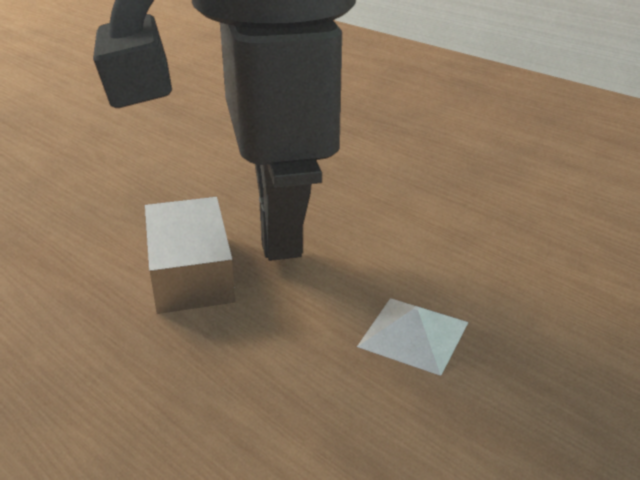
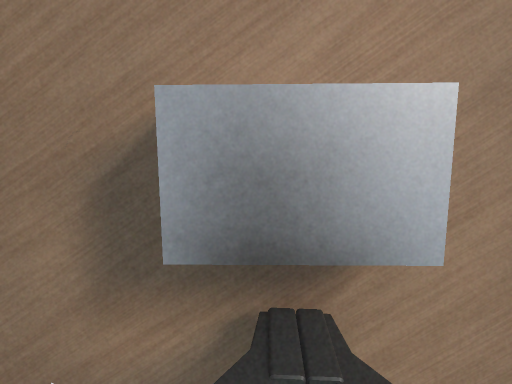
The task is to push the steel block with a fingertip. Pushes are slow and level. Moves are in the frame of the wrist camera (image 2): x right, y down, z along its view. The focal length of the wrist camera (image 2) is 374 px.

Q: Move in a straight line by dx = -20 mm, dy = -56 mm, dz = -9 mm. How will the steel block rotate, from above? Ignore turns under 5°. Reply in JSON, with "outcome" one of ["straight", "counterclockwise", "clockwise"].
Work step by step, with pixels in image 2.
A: The push goes from (293, 341) to (224, 146).
In image 2, it goes mostly up.
The center of mass is at (298, 171).
The push's line passes left of the center of mass.
Pushing up, left of the center of mass, turns it clockwise.
Answer: {"outcome": "clockwise"}
